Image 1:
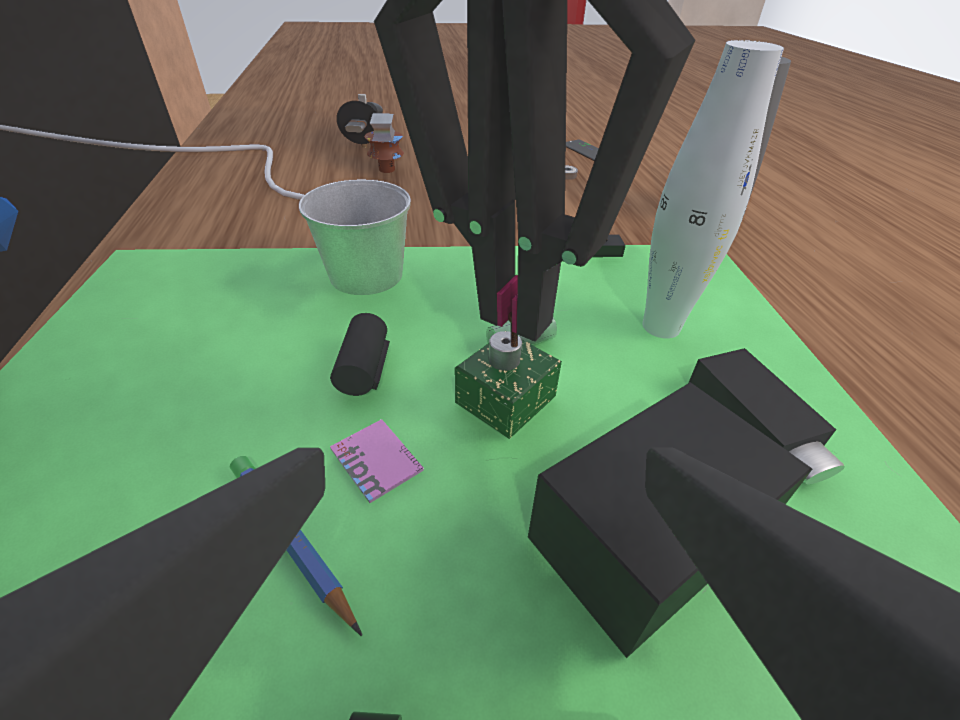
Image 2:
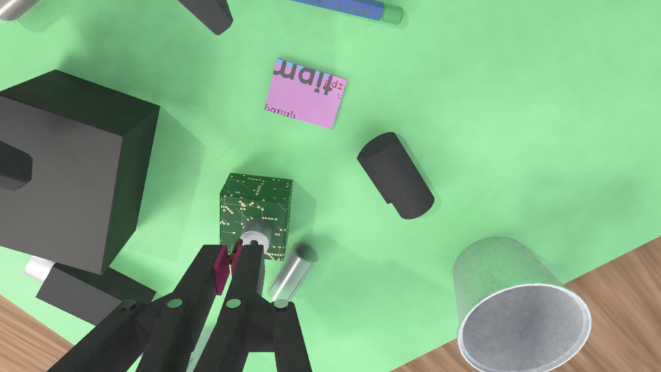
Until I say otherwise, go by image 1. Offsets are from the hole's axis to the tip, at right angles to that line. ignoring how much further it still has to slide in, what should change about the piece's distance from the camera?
make it farther
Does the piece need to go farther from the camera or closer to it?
Farther from the camera, by 5.2 mm.
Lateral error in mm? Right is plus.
3.6 mm
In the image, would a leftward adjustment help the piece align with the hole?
Yes
